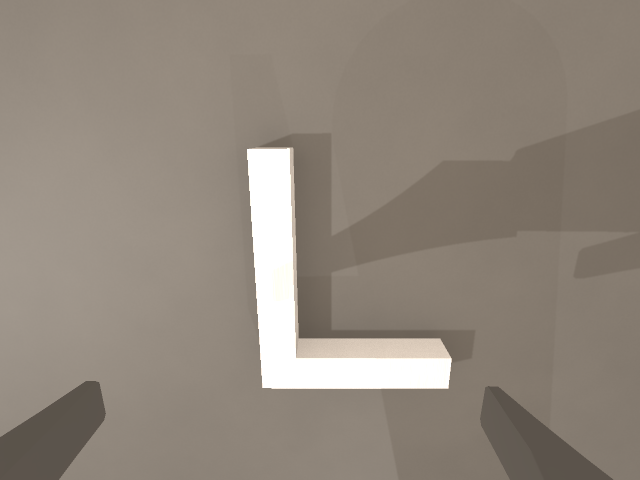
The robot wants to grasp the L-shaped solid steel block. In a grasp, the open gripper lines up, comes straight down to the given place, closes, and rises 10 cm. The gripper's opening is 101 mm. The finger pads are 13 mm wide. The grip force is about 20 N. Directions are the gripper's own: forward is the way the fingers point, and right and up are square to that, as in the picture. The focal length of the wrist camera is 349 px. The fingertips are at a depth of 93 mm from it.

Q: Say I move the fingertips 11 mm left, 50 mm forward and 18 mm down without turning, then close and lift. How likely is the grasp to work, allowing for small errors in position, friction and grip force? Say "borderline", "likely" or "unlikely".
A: unlikely
